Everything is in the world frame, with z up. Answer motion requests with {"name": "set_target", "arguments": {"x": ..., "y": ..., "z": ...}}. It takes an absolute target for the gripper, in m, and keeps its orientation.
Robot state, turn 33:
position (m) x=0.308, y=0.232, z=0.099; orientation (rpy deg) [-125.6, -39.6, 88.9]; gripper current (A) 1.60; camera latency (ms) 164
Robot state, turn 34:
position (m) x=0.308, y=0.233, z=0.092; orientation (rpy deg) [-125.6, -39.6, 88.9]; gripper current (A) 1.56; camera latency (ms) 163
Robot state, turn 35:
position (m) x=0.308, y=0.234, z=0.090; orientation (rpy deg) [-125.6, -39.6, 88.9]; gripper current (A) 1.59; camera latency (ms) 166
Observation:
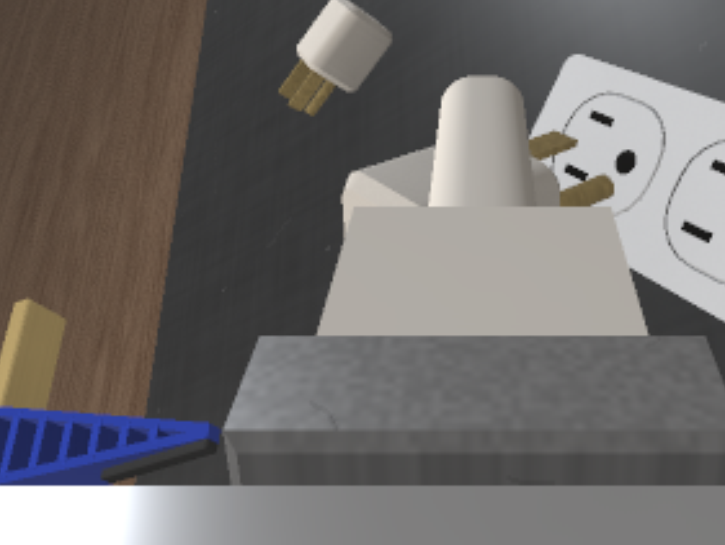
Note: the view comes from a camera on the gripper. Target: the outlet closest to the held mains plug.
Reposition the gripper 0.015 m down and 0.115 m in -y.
{"name": "set_target", "arguments": {"x": 0.308, "y": 0.119, "z": 0.075}}
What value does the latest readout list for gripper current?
1.59 A
